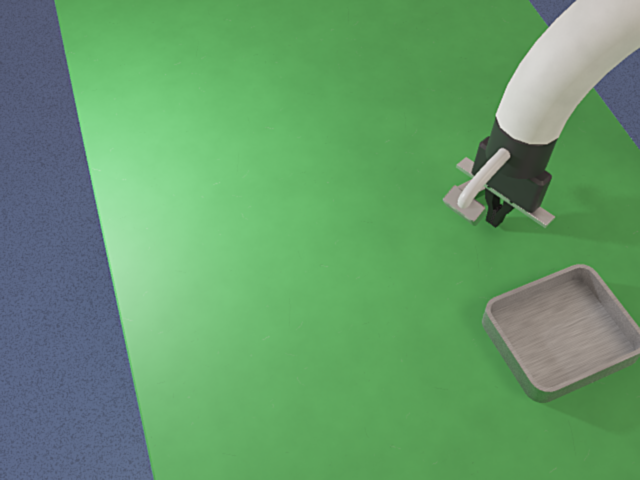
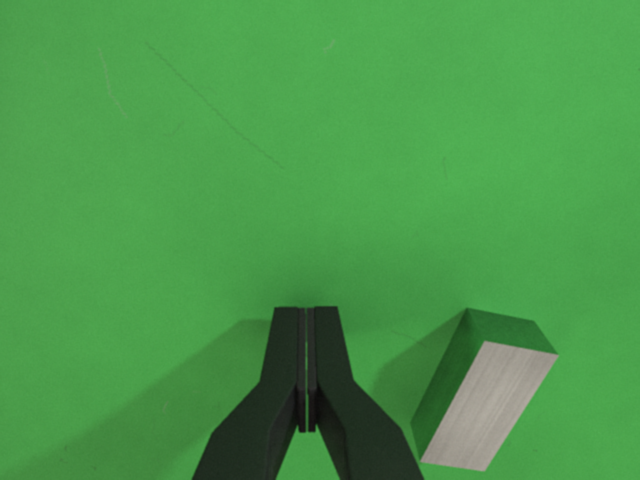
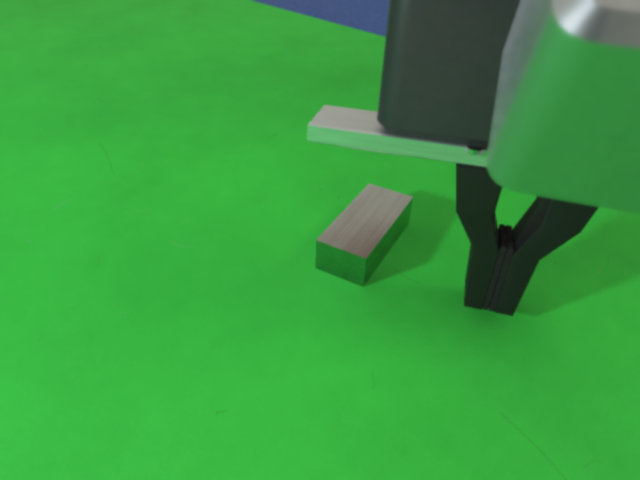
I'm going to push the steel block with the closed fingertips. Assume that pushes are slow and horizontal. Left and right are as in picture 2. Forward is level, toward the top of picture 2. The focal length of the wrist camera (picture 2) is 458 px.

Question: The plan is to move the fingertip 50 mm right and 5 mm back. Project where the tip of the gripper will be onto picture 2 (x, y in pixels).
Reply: [485, 339]

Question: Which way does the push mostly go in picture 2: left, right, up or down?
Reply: right

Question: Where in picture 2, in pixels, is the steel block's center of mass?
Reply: [475, 392]

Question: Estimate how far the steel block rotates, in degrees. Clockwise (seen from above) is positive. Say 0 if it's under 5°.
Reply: 35
